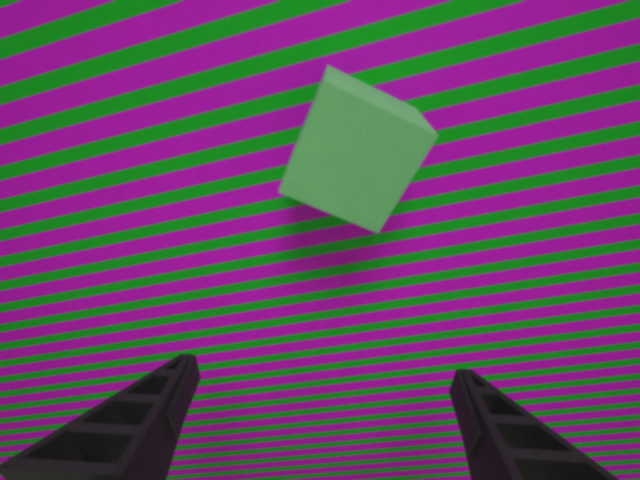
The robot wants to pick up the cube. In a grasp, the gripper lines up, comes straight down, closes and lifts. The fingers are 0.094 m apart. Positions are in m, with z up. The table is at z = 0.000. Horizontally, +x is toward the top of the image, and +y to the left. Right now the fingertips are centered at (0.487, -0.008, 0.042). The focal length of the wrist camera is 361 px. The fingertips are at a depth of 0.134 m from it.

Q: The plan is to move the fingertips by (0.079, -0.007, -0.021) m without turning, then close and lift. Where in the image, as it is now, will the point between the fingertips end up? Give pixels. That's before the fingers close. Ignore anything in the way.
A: (350, 145)

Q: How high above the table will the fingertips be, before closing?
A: 0.021 m

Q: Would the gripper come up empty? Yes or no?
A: No
